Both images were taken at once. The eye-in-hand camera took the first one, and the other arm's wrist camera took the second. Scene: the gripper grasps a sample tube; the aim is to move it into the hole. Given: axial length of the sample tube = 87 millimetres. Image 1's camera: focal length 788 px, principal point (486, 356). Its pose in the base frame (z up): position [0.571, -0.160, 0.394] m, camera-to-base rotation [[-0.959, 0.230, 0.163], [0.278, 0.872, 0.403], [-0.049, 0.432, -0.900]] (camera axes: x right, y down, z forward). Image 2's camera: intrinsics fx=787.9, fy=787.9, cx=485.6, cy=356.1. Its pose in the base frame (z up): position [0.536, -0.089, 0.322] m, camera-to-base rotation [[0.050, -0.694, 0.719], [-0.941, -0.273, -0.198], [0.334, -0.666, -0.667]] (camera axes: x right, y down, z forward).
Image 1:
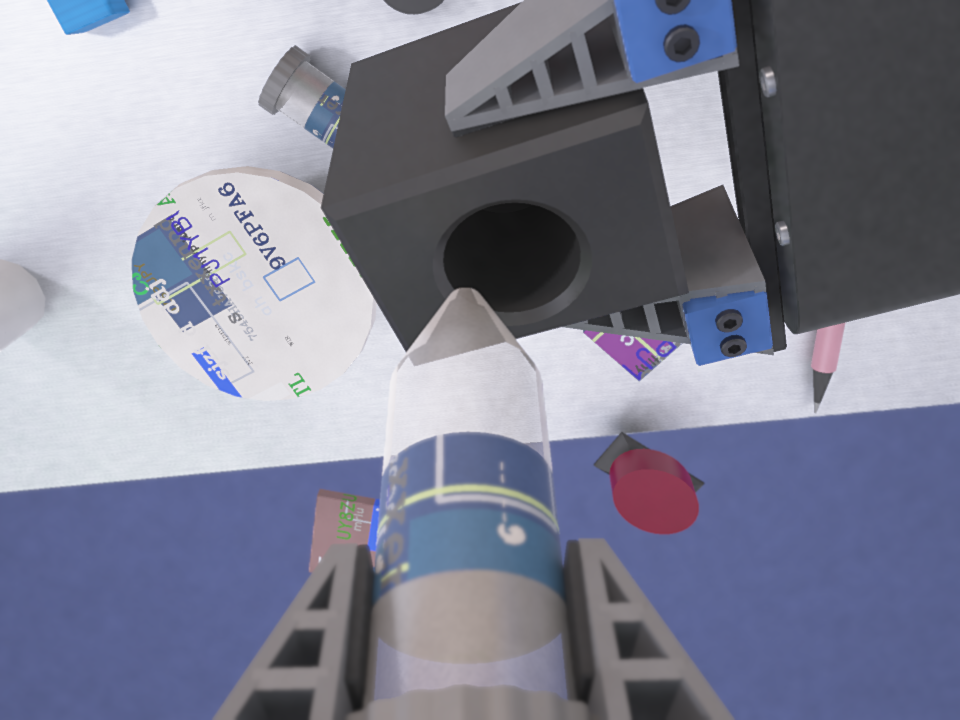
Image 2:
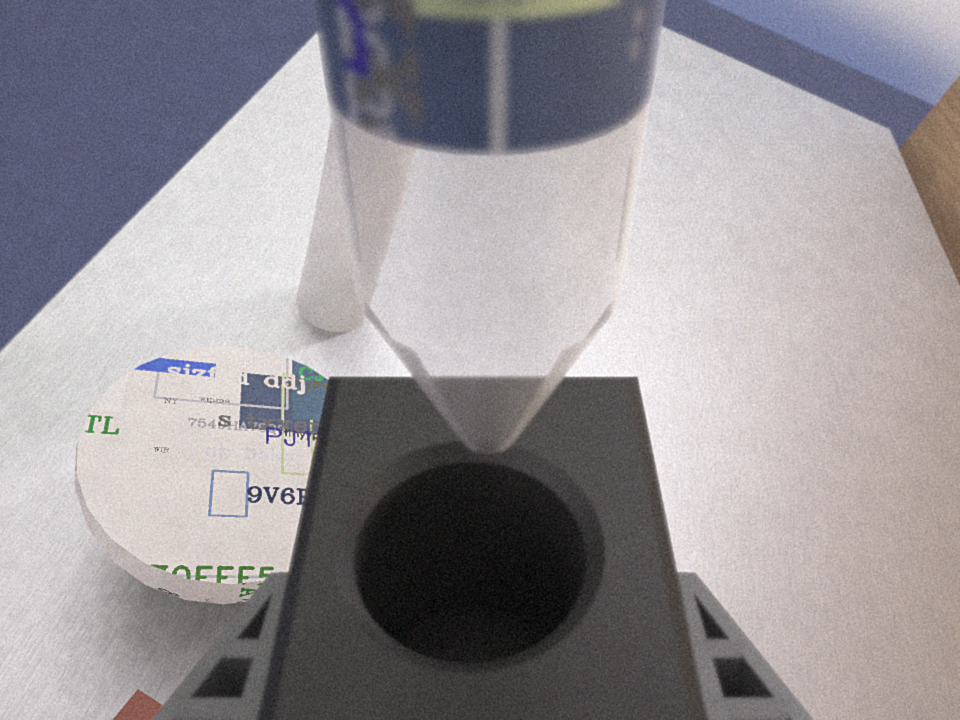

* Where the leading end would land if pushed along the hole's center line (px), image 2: (487, 479)
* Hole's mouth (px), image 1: (512, 267)
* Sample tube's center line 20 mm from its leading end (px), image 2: (488, 299)
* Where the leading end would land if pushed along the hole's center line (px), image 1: (464, 272)
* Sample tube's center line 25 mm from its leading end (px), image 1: (466, 398)
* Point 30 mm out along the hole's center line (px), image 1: (521, 376)
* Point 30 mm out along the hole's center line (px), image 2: (465, 352)
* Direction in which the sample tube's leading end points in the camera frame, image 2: [0.00, 0.73, 0.68]
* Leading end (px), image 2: (488, 432)
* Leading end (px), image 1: (465, 300)
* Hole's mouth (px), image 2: (469, 542)
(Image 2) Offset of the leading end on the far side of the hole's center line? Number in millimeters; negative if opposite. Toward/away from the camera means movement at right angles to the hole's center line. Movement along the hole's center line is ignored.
9.2
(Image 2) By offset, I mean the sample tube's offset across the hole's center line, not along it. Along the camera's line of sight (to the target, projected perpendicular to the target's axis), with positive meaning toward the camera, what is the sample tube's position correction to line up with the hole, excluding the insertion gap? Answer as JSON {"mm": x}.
{"mm": 9.2}
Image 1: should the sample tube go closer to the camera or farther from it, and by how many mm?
closer to the camera, 0.6 mm
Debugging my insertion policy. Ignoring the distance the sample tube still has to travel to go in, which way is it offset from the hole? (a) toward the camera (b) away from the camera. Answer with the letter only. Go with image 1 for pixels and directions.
b
